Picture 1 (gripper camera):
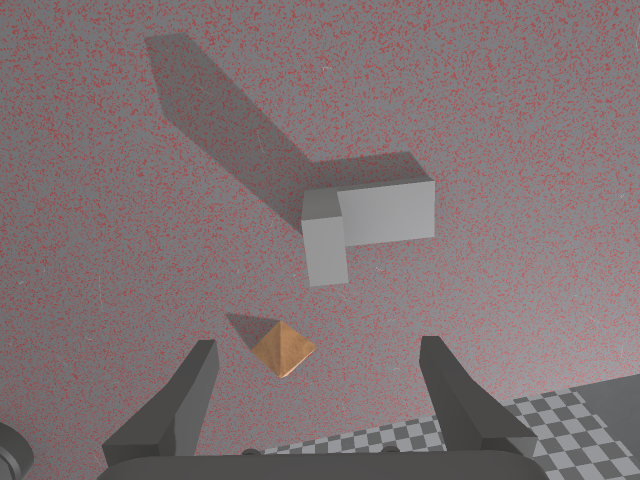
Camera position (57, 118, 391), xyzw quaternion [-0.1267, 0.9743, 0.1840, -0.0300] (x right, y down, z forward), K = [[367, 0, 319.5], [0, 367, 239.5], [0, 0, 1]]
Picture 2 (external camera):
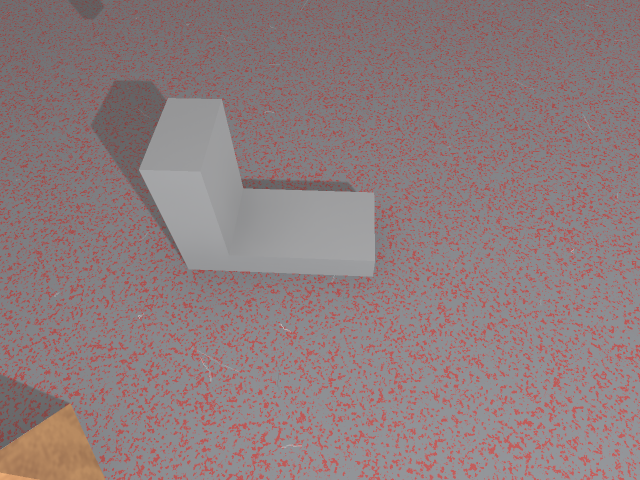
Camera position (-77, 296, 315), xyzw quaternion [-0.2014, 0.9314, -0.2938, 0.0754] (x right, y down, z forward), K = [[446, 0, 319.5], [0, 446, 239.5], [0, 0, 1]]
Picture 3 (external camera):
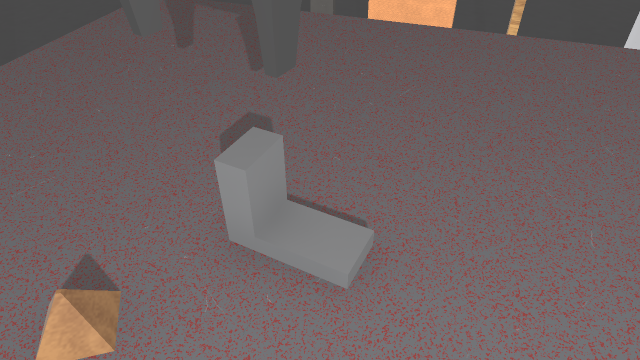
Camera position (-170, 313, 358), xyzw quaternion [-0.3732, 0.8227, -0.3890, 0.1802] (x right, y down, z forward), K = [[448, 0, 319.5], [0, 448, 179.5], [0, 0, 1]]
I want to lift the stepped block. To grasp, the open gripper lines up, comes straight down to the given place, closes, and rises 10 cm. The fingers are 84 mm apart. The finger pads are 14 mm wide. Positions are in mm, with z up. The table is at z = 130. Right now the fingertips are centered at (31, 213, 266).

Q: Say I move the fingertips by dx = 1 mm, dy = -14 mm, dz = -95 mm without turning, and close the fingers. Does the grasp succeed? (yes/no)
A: yes

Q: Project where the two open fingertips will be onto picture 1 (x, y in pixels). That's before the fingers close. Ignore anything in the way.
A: (256, 238) and (387, 236)

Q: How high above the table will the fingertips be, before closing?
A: 40 mm

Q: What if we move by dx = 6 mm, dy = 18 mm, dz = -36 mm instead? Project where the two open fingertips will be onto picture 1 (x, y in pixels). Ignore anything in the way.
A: (218, 332) and (379, 329)

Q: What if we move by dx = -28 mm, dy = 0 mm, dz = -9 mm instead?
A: (285, 352) and (473, 348)
